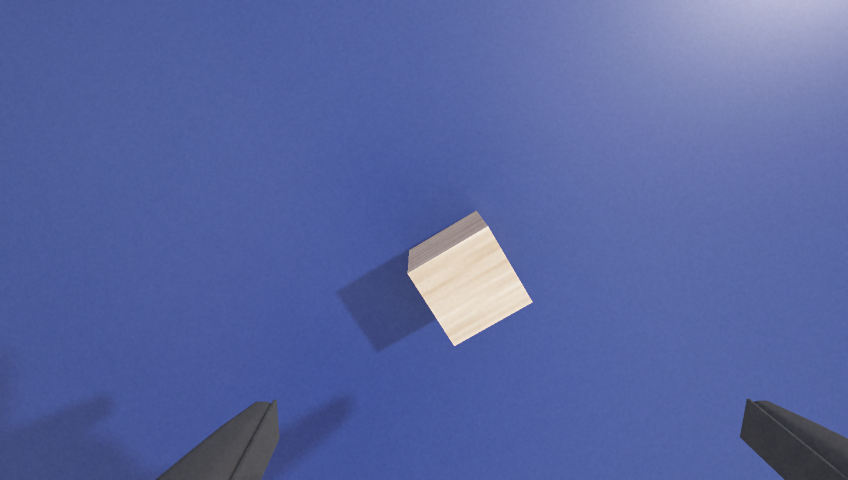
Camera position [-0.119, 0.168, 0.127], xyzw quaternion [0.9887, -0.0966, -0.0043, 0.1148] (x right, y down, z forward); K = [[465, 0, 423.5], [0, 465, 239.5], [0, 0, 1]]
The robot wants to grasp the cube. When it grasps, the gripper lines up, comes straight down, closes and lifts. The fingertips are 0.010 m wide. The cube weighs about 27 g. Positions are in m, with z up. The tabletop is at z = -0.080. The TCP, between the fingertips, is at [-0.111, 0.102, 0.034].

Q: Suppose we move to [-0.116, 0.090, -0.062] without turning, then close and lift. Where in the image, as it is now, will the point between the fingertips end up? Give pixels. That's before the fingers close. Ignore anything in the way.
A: [460, 311]

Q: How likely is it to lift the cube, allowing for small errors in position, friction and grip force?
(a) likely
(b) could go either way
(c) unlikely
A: c

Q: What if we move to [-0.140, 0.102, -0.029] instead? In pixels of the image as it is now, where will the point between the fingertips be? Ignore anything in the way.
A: [396, 327]

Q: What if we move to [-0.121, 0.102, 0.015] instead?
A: [460, 383]

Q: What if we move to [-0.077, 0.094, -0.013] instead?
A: [590, 335]

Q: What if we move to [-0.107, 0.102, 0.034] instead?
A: [528, 415]

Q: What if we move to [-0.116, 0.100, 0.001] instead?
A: [473, 362]

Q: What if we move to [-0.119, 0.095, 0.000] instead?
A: [467, 376]
